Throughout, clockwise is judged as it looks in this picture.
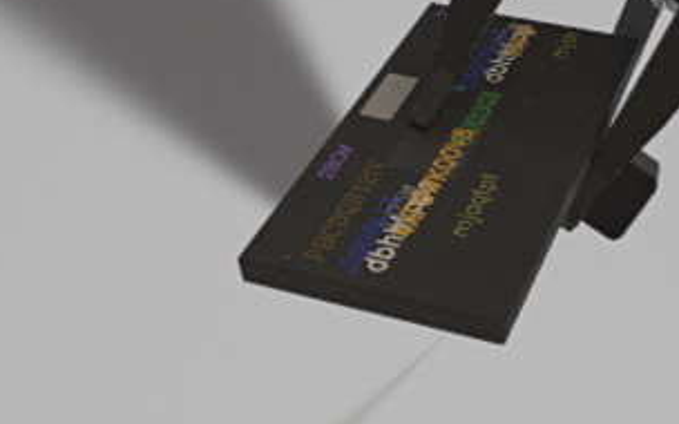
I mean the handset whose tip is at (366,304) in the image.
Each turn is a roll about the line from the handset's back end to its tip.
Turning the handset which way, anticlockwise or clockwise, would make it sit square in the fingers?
clockwise
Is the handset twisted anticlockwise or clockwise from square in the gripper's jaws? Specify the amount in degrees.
anticlockwise, 25°
